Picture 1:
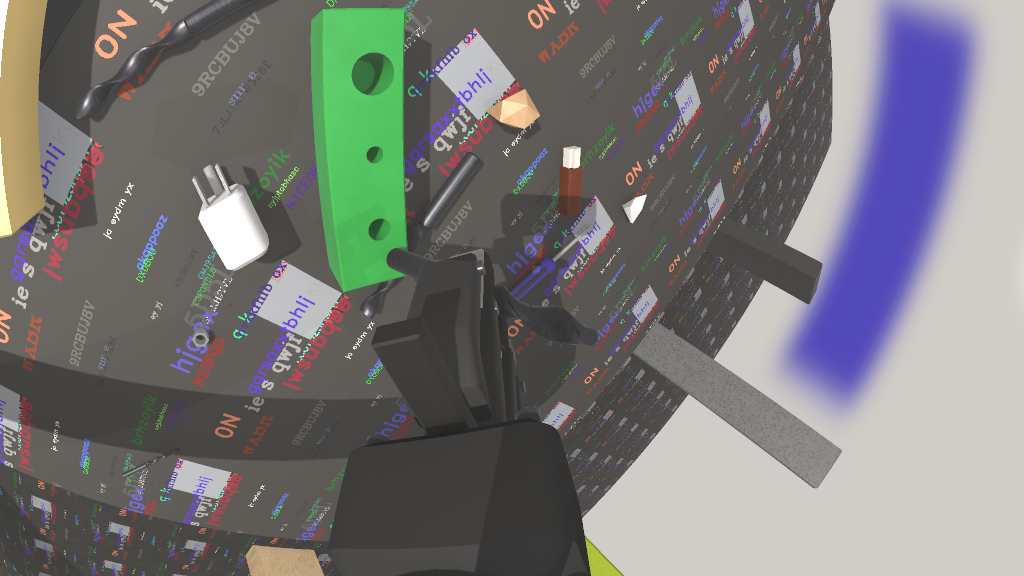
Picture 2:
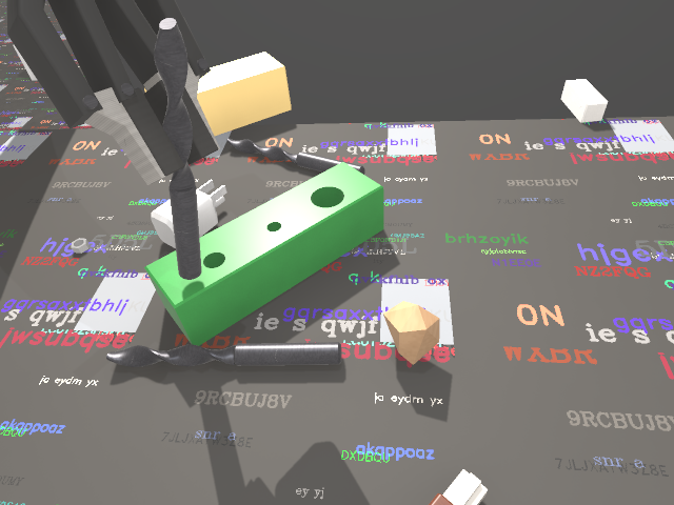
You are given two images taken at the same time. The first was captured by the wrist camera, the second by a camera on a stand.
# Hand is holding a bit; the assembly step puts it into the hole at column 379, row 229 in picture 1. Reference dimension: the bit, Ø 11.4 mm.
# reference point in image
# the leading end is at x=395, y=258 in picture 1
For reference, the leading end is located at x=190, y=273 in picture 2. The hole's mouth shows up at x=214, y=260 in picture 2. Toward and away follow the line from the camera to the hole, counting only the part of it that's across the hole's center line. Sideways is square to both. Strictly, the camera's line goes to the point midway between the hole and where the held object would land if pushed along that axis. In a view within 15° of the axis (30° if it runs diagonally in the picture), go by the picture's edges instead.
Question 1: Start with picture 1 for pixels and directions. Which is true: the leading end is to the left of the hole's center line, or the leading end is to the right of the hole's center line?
right
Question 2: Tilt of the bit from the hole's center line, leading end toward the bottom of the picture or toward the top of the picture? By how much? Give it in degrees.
down, 10°
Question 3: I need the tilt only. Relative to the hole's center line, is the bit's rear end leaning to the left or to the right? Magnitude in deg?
right, 8°
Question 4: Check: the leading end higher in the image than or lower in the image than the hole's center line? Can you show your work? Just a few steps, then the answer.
Leading end at x=395, y=258, hole at x=379, y=229
Gap along the axis ≈ 5.6 mm
Pushed straight in, it lands at x=391, y=254
Its miss has a component of 27.2 px toward the bottom of the picture
Scale that way ≈ 1.73 px/mm
Offset = 27.2 / 1.73 = 15.7 mm
So: lower
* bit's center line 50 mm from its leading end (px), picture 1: x=449, y=280
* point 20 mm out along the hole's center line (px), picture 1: x=392, y=243
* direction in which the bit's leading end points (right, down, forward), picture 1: [-0.66, -0.25, 0.70]
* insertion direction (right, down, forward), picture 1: [-0.56, -0.45, 0.69]
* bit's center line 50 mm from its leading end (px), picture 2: x=183, y=195
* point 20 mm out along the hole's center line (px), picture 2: x=204, y=232
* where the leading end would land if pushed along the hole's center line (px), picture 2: x=193, y=280
